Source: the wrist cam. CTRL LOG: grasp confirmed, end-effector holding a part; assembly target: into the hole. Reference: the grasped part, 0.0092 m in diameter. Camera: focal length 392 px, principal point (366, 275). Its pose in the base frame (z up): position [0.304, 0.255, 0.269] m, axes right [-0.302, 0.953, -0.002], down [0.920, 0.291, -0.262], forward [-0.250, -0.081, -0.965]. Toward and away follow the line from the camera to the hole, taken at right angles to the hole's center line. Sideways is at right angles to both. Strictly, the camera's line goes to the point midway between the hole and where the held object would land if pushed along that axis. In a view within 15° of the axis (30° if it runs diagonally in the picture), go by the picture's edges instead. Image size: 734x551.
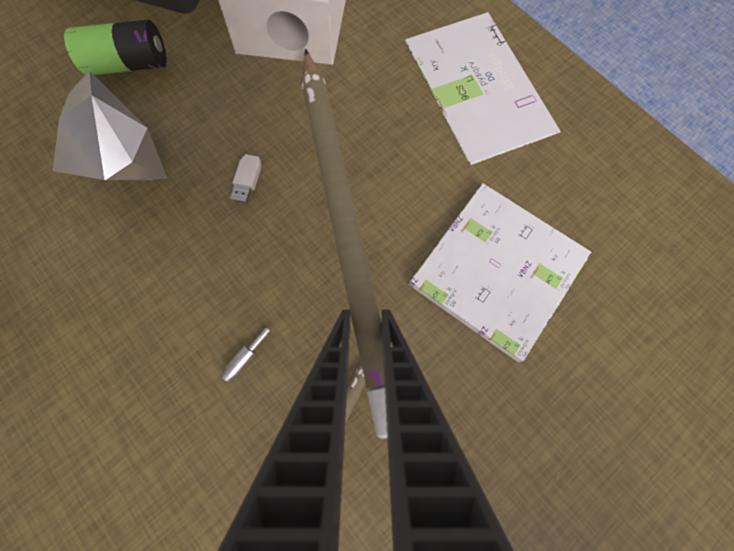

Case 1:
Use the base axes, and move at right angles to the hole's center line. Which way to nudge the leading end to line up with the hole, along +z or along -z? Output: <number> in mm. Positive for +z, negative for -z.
4.4

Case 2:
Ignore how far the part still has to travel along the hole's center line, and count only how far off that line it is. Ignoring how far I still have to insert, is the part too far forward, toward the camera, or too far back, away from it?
It's too far back.

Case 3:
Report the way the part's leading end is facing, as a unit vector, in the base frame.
[-0.86, -0.50, -0.01]

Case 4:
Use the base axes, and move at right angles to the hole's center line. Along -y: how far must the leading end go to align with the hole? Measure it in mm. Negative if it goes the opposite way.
7.1

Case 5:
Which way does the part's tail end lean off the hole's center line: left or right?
Right

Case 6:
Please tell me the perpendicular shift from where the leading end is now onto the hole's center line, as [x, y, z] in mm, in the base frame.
[1.0, -7.1, 4.4]

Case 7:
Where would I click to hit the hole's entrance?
(287, 31)

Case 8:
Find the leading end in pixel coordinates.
(305, 49)

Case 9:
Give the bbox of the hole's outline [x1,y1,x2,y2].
[266, 11, 308, 50]

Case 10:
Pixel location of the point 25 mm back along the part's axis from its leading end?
(317, 100)

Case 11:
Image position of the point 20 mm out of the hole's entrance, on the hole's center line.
(277, 70)

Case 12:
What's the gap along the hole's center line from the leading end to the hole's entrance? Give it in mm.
3.3 mm

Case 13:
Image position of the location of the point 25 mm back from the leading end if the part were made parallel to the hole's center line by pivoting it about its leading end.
(294, 98)

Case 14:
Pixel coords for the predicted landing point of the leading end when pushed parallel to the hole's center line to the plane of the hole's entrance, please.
(307, 43)
